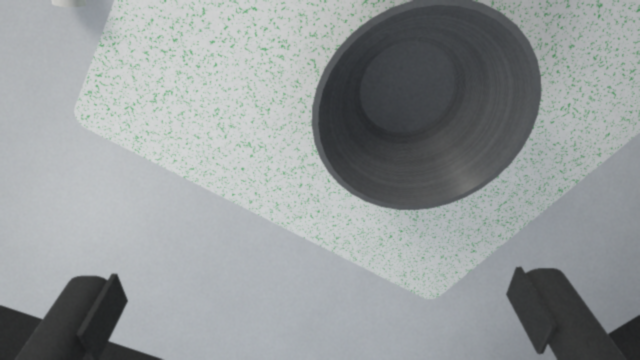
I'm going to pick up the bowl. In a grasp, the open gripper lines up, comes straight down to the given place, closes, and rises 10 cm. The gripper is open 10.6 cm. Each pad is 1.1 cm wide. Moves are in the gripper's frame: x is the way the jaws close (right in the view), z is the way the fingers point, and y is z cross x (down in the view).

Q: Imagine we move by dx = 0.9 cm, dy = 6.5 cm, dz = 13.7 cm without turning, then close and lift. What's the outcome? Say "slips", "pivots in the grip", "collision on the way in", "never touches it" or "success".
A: collision on the way in

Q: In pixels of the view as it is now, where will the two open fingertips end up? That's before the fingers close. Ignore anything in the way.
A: (248, 195) and (410, 193)

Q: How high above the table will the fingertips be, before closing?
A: 2.9 cm

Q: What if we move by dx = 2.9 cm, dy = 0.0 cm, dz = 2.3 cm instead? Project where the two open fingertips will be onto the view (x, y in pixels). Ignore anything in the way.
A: (242, 231) and (570, 226)

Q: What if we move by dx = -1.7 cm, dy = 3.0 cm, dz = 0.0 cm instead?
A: (95, 354) and (432, 347)

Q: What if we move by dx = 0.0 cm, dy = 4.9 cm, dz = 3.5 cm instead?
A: (190, 304) and (445, 300)

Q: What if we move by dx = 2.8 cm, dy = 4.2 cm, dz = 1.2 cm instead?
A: (249, 342) and (545, 336)
